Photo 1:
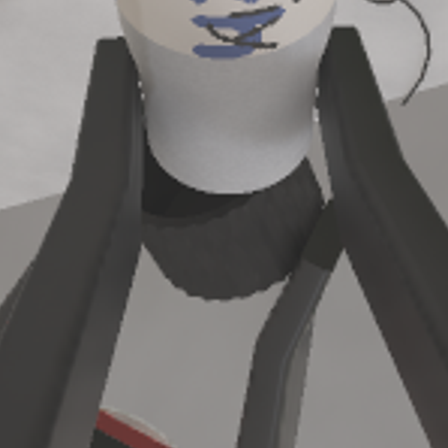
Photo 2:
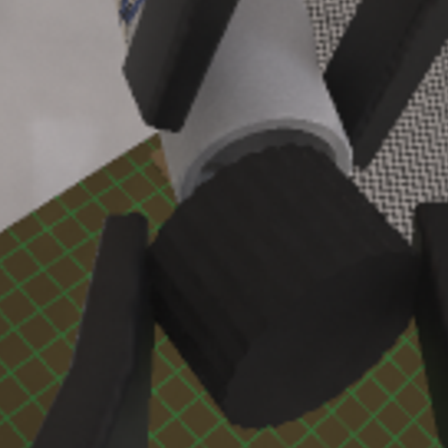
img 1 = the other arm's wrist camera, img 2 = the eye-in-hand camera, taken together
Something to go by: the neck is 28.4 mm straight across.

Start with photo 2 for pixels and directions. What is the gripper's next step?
Tilt the gripped cap's tail end 19 degrees left and 5 degrees to the near side, pivoting on its leading end. Shift the gripped cap 6 mm right and 2 mm to the far side. Then guide it straight on.
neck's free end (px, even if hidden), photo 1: x=230, y=127
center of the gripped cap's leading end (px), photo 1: x=198, y=151
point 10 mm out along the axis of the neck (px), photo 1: x=230, y=161
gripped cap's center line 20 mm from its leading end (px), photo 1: x=235, y=218
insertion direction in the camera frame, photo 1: [0.00, -0.66, -0.75]
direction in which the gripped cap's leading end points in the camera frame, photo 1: [-0.32, -0.71, -0.63]
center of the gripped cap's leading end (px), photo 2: x=241, y=237
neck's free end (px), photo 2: x=266, y=182
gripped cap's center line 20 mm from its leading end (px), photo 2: x=319, y=332
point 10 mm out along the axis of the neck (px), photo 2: x=282, y=231
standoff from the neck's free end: 10 mm
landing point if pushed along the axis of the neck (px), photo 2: x=226, y=188
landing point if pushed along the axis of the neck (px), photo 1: x=196, y=116
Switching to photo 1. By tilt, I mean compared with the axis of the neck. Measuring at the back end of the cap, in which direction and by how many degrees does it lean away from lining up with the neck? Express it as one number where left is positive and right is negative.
-18°
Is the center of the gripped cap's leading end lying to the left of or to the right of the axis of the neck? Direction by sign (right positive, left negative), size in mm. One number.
-6
